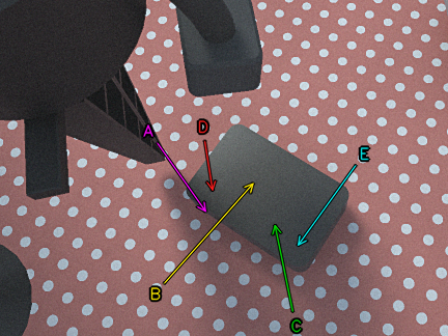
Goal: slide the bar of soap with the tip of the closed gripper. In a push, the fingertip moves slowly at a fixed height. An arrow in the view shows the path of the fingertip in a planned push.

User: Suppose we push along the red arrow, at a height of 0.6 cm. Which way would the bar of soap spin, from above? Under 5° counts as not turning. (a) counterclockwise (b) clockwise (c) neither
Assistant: a

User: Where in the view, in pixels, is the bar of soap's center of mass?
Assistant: [268, 197]

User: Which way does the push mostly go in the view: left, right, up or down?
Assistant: down
